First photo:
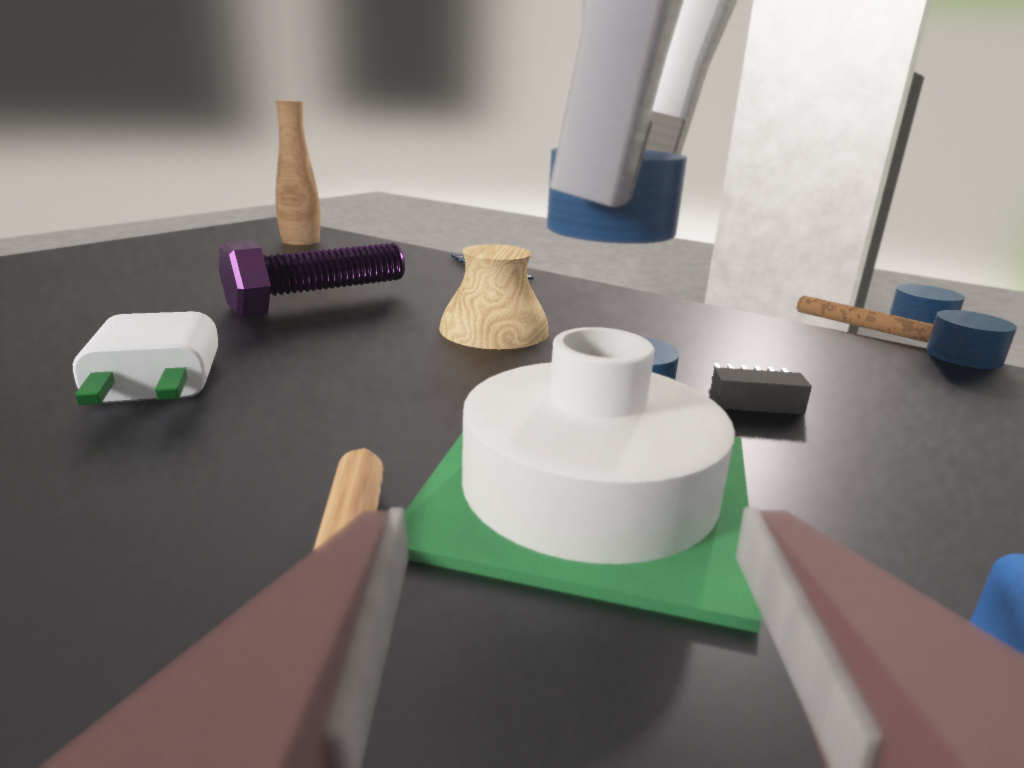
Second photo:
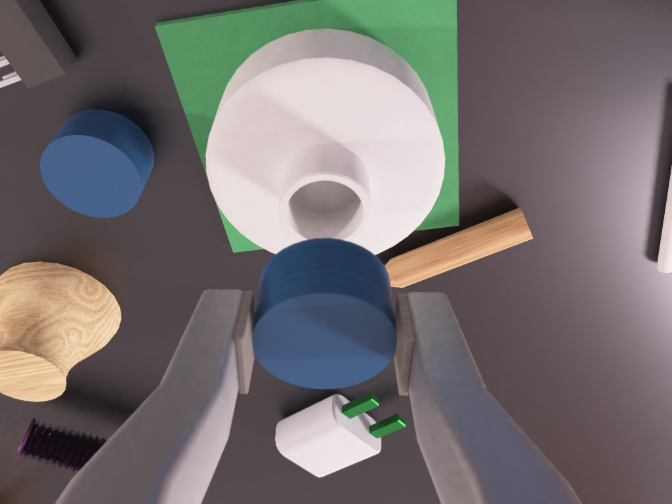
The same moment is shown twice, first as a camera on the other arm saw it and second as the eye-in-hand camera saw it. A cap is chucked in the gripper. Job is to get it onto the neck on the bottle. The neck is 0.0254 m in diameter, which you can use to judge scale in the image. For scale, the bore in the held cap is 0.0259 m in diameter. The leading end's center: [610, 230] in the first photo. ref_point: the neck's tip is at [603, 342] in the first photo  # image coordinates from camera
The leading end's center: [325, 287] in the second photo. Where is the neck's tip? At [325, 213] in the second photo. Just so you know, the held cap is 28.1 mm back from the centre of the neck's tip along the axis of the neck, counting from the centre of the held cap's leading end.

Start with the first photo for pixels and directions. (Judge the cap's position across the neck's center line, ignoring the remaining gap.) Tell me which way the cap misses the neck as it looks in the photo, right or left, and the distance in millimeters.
Left, 1 millimeter
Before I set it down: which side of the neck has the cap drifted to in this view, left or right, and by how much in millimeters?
Left, 1 millimeter
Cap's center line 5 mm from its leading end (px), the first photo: [612, 208]
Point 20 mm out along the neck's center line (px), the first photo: [611, 264]
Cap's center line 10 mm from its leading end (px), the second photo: [324, 319]
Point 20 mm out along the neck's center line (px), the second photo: [324, 261]
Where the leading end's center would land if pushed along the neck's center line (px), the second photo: [325, 216]
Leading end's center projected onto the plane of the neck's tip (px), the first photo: [599, 342]
